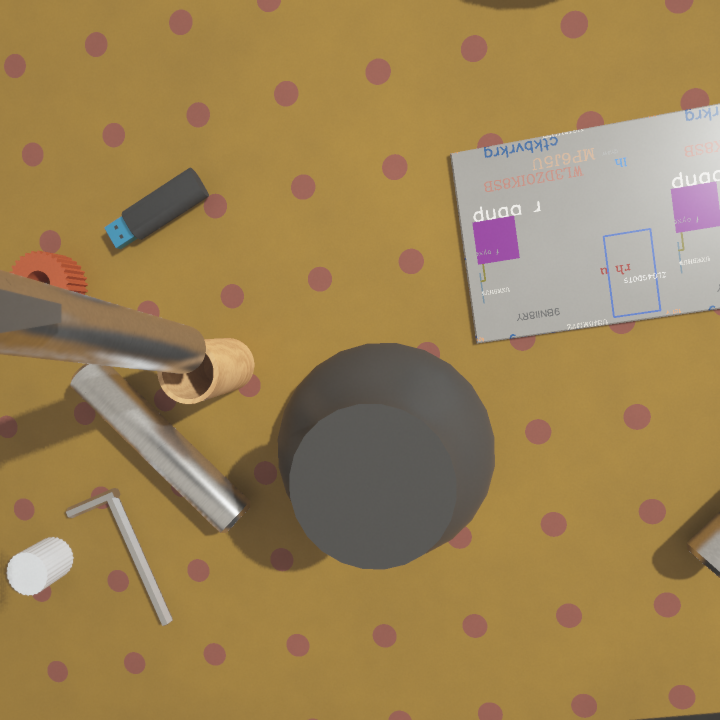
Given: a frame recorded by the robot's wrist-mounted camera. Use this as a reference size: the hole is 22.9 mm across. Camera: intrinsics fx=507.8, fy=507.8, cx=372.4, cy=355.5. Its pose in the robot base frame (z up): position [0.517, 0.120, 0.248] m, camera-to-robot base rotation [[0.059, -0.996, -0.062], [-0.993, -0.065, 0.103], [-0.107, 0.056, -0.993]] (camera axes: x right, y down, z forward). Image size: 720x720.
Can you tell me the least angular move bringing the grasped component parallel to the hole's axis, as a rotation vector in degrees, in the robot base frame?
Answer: [3, -8, 0]
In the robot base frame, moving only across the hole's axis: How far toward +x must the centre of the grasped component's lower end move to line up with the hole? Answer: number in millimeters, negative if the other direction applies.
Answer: -9.4
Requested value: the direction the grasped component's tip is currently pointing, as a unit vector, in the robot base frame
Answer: [-0.14, -0.04, -0.99]
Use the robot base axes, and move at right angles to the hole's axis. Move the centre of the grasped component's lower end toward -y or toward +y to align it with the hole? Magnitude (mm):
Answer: 0.6 mm -y
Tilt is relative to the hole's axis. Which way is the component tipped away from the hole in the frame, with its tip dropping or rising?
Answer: dropping
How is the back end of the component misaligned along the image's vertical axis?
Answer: Tilted up
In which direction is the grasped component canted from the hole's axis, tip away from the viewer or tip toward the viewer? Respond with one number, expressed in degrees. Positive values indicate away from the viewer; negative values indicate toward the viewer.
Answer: -1
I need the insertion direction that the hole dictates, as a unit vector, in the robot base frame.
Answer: [0.00, 0.00, -1.00]
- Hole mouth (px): (187, 372)
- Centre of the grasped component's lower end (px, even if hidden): (185, 350)
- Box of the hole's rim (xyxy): [161, 345, 213, 399]
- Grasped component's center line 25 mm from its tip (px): (151, 343)
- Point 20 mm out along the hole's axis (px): (163, 376)
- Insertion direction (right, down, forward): [0.11, -0.06, 0.99]
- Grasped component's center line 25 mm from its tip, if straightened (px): (153, 353)
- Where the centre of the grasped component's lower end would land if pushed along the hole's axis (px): (187, 349)
